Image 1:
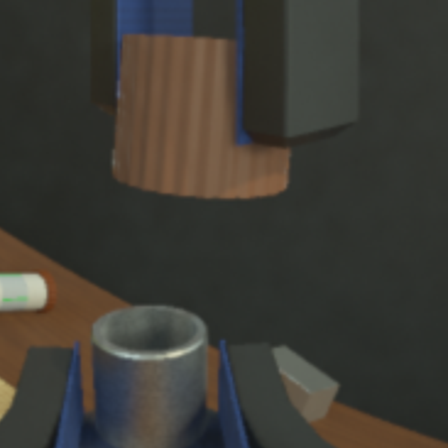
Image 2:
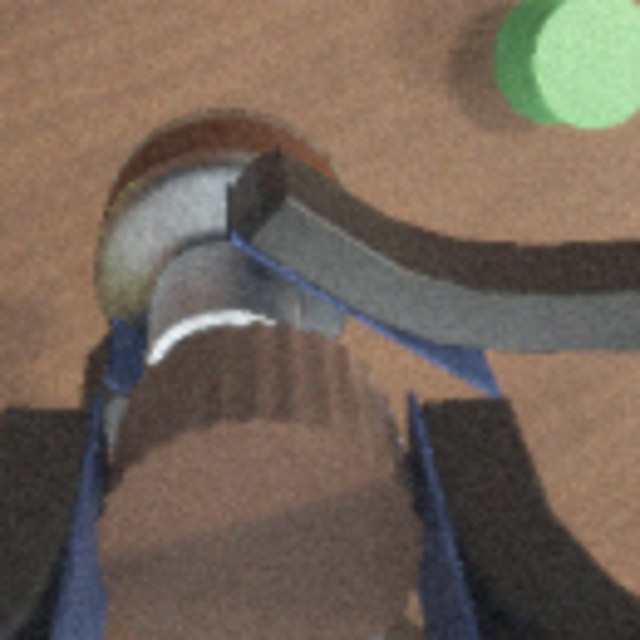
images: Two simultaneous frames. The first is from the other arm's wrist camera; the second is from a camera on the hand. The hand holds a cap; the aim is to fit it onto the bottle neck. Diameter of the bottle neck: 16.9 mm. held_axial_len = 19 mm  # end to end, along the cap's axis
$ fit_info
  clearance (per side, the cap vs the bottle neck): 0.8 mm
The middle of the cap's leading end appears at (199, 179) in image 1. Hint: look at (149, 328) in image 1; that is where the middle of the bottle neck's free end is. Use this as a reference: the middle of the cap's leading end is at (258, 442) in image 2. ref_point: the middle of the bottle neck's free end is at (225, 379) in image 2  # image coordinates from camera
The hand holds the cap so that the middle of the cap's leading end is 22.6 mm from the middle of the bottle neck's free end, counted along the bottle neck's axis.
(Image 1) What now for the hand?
Swing the cap's back end 4 deg left and 4 deg closer to the camera, pivoting on its leading end. Move the cap 7.3 mm left and 1.9 mm closer to the camera. Then guide it straight on.
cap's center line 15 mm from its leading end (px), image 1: (207, 73)
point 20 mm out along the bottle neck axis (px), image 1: (146, 201)
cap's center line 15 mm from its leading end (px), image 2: (259, 527)
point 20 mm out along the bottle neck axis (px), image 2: (223, 487)
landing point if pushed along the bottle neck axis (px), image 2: (255, 324)
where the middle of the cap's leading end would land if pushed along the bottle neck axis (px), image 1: (199, 322)
